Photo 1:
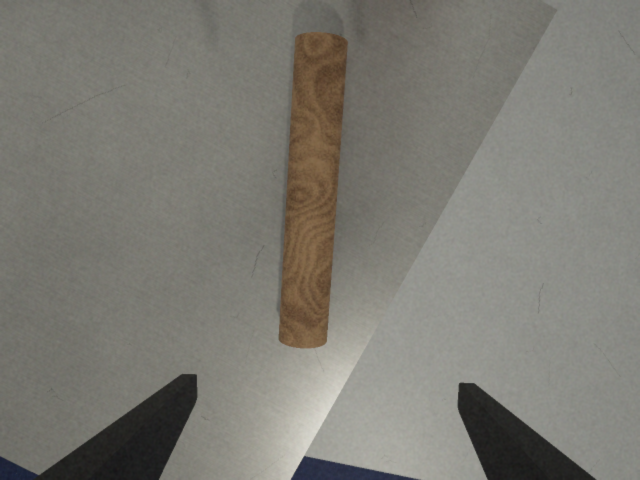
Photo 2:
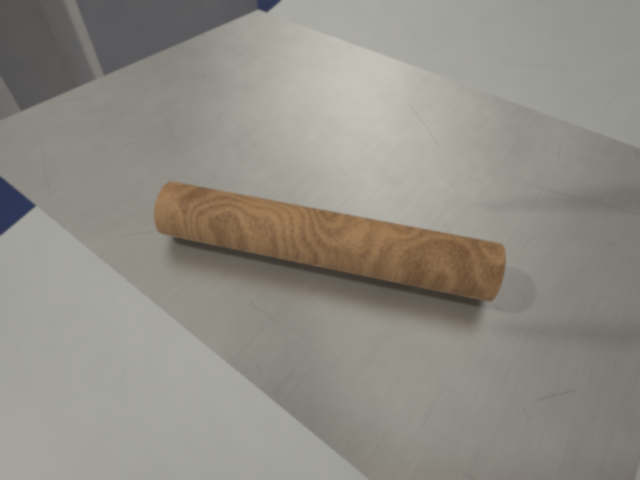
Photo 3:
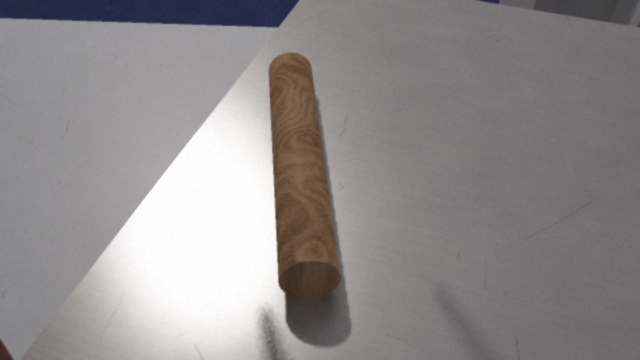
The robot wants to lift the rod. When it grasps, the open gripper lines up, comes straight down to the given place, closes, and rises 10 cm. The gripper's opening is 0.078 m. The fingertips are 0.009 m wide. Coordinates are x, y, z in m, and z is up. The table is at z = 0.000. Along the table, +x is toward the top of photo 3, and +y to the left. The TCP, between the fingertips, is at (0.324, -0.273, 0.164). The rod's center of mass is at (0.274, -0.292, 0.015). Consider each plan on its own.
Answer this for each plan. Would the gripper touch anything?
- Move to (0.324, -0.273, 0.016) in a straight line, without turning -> No.
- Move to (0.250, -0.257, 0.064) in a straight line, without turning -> No.
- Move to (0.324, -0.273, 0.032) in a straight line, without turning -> No.
